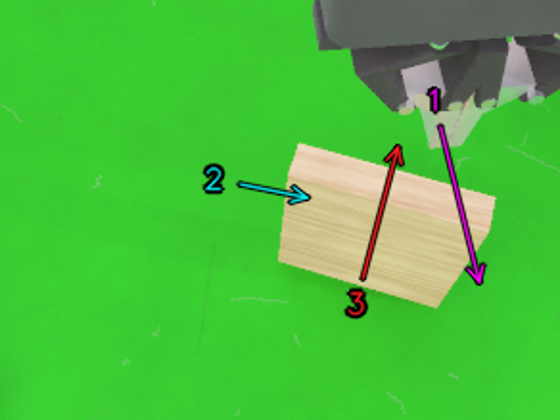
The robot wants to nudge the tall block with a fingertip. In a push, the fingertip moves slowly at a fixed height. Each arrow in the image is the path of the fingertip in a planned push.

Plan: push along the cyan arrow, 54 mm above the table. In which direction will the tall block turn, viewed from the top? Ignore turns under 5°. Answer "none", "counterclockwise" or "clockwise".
none
